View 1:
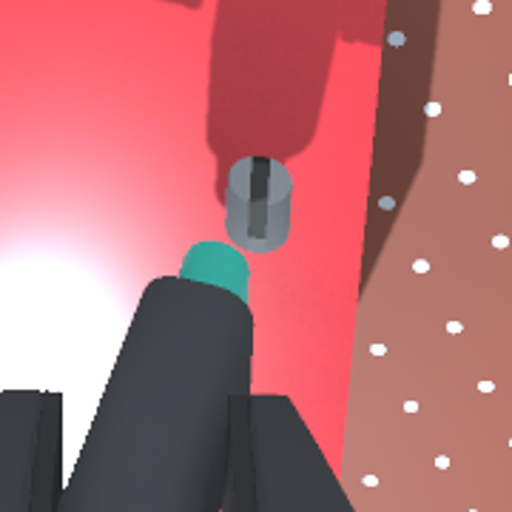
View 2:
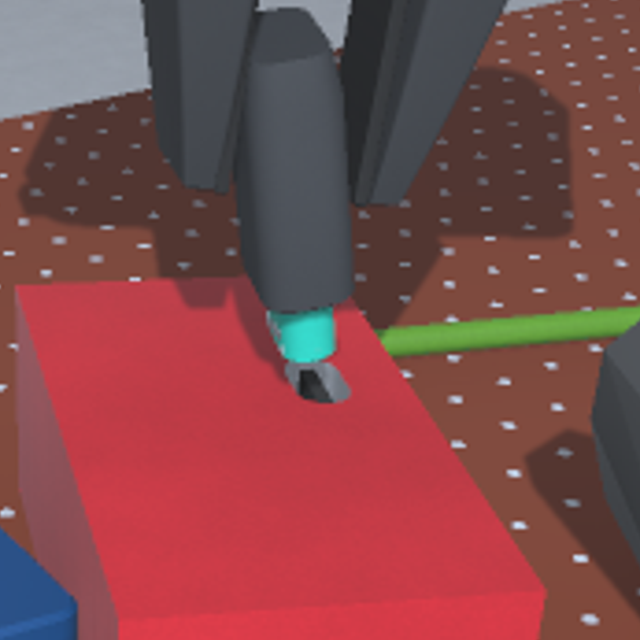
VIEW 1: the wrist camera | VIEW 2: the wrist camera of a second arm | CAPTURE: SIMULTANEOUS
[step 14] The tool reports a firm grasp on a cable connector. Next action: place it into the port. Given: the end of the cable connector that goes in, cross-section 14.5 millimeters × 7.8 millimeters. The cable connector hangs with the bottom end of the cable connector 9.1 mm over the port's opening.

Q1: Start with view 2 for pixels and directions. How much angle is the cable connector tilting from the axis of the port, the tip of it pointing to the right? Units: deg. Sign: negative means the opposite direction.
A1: 8.1
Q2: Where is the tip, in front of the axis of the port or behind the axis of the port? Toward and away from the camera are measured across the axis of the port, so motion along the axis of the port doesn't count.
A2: In front
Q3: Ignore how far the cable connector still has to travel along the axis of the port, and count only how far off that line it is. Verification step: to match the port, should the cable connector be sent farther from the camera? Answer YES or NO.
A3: YES
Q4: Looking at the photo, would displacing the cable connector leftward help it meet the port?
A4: No
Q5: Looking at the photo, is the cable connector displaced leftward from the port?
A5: Yes
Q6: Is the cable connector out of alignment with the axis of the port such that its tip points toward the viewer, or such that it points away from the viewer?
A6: Away
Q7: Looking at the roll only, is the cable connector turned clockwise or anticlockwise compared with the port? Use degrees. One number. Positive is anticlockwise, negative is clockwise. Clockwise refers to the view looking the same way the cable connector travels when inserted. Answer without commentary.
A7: 0.0
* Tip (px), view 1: (217, 285)
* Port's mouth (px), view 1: (258, 205)
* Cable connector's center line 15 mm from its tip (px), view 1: (184, 385)
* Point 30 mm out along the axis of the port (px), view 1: (245, 396)
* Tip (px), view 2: (301, 337)
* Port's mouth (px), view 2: (317, 380)
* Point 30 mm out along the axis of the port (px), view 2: (334, 178)
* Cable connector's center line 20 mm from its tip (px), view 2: (291, 205)
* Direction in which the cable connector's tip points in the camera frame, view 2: [0.12, 0.74, 0.66]
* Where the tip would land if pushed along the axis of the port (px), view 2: (297, 397)
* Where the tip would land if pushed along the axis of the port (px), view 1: (223, 234)
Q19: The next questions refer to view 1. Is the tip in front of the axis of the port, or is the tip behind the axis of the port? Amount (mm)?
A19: 5.2 mm behind
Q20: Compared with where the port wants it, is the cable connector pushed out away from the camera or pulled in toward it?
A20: Pushed out
